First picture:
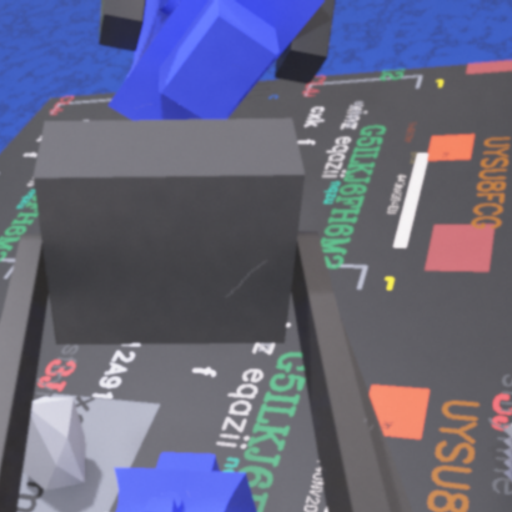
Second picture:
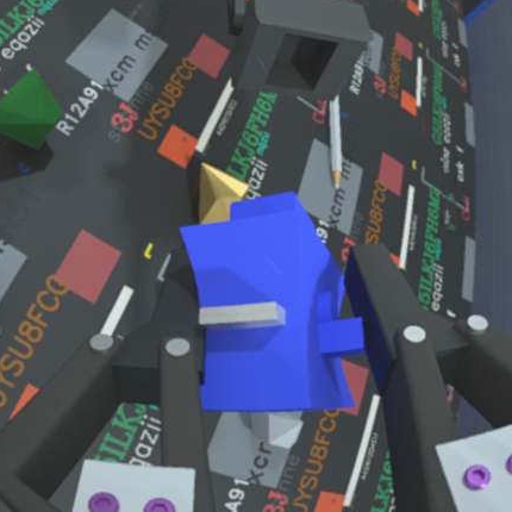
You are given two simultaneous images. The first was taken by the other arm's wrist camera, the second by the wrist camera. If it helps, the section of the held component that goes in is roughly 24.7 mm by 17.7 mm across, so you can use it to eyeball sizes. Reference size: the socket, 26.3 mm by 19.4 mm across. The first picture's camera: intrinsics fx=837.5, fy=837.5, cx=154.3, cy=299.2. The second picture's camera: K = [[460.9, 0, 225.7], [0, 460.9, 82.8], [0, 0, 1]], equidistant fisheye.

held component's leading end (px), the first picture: (217, 74)
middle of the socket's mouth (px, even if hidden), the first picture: (169, 198)
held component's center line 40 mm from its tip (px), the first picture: (213, 6)
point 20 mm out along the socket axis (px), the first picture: (169, 141)
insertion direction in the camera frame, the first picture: [-0.01, 0.67, -0.74]
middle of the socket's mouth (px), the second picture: (300, 64)
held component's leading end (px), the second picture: (275, 214)
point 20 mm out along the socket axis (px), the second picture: (306, 108)
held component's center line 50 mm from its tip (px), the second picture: (279, 394)
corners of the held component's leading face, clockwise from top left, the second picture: (232, 202), (293, 191), (314, 224), (260, 233)
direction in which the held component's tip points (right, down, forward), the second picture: [0.02, -0.75, 0.66]
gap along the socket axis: 56.7 mm
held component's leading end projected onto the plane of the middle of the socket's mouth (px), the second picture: (265, 66)
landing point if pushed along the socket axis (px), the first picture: (232, 215)

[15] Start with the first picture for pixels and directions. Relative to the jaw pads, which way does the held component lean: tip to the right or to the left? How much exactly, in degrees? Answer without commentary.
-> left, 1°

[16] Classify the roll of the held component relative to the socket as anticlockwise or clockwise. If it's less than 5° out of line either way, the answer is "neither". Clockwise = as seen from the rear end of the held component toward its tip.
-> anticlockwise

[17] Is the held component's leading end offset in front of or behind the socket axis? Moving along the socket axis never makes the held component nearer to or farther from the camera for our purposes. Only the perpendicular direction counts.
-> behind

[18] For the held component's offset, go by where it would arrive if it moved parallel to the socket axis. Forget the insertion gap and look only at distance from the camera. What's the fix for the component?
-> Move it toward the camera.

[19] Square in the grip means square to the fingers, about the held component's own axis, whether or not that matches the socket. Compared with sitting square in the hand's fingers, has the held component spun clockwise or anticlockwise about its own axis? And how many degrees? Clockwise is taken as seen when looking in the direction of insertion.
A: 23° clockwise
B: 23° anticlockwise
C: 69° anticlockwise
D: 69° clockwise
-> B
